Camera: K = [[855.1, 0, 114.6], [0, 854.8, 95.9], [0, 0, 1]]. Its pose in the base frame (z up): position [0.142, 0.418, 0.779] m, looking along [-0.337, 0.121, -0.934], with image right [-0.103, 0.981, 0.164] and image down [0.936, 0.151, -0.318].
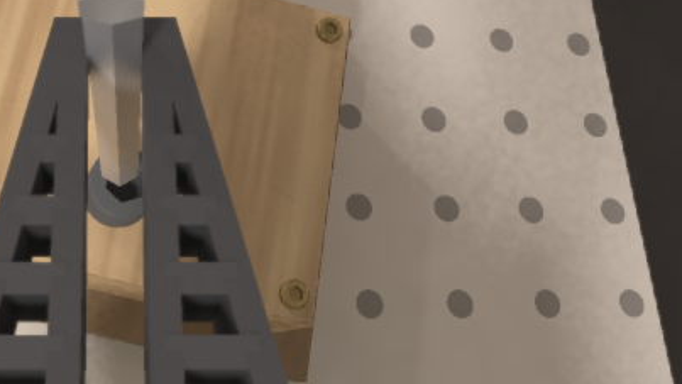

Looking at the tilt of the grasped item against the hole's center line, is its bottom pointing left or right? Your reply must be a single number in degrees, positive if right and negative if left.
10

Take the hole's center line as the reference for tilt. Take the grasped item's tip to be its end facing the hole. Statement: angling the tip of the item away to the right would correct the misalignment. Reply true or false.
false

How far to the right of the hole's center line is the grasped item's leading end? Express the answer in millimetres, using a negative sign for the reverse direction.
-3

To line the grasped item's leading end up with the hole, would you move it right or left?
Right

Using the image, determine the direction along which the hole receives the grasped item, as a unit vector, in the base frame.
[0.00, 0.00, -1.00]

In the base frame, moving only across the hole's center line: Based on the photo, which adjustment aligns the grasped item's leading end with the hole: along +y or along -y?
+y

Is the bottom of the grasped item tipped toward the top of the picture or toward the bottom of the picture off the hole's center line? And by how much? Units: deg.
1° down

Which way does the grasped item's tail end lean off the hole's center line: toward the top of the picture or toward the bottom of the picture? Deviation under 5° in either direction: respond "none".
none

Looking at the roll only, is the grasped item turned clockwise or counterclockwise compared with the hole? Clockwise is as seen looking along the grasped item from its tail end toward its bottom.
Counterclockwise

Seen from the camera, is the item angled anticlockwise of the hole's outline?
Yes

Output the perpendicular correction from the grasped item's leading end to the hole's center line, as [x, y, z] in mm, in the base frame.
[0.2, 3.1, 0.0]
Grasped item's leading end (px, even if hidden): (120, 166)
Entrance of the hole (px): (125, 182)
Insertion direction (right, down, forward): [-0.16, 0.32, 0.93]
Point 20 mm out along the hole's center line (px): (144, 157)
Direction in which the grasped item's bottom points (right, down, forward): [0.02, 0.34, 0.94]
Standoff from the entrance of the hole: 11 mm
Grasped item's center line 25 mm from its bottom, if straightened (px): (145, 130)
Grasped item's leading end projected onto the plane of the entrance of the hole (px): (111, 179)
